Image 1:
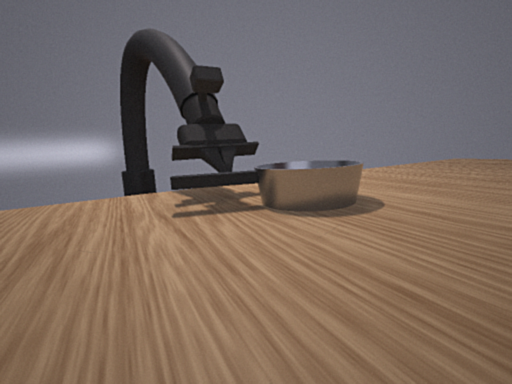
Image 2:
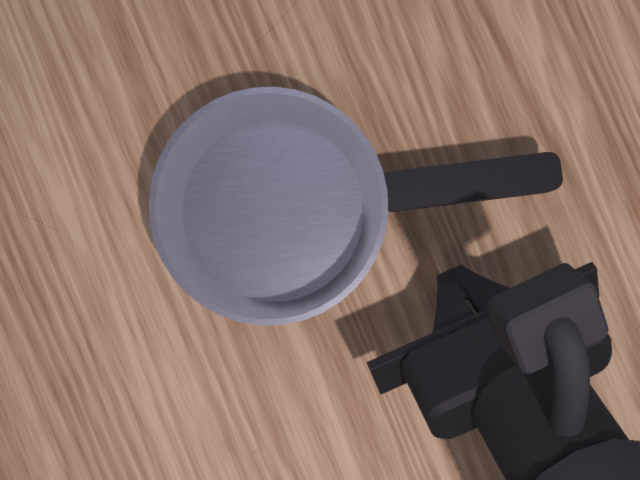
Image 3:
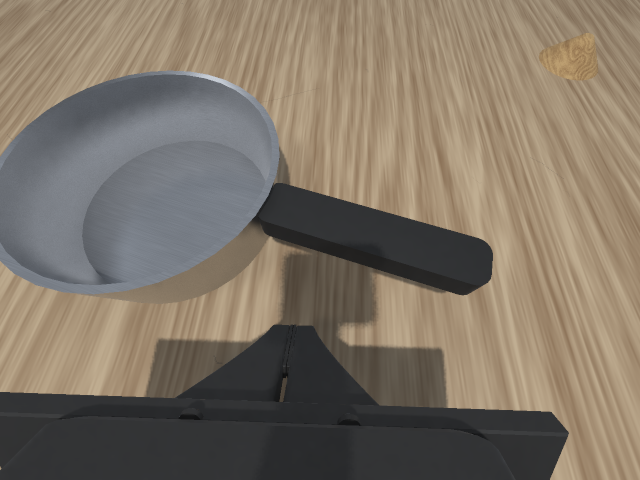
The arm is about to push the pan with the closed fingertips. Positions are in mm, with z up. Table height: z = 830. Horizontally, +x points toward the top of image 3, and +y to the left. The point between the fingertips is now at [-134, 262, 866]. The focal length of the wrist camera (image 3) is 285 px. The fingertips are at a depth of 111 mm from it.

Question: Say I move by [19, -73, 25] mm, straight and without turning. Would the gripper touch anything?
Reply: No.

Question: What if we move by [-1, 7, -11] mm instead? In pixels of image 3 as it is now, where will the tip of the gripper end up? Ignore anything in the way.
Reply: [277, 337]

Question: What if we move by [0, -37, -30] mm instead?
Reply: [375, 340]

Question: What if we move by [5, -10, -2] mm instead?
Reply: [319, 318]

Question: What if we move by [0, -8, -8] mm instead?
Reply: [313, 332]

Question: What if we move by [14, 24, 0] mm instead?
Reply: [237, 293]

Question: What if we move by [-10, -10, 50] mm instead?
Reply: [318, 339]

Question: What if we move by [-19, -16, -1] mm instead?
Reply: [336, 384]
